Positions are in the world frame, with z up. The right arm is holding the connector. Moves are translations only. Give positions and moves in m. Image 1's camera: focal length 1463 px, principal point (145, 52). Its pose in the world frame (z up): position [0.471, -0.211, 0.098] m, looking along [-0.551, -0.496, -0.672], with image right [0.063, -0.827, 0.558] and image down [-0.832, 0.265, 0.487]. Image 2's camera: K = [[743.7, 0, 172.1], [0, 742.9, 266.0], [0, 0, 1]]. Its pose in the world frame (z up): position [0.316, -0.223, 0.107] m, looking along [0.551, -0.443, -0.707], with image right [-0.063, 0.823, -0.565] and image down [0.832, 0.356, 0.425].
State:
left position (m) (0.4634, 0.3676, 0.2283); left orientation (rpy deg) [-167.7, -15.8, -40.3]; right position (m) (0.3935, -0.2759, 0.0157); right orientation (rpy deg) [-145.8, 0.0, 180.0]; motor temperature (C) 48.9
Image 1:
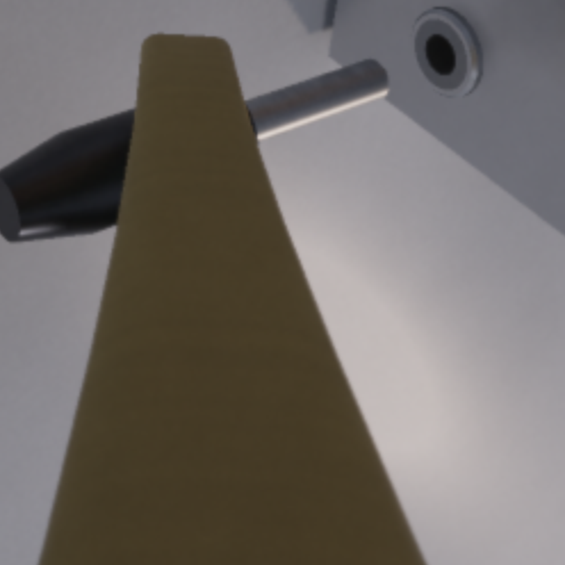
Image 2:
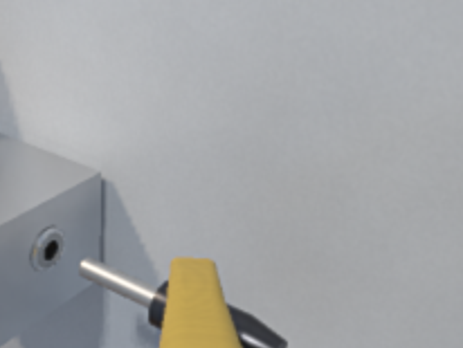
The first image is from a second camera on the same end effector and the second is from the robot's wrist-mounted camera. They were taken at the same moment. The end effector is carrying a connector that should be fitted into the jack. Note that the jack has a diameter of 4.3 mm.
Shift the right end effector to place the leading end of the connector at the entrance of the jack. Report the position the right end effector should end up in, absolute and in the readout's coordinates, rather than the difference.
(0.3935, -0.2840, 0.0157)
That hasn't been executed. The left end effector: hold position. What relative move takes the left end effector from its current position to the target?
(0.0000, 0.0000, 0.0000)
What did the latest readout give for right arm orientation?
[-145.8, 0.0, 180.0]
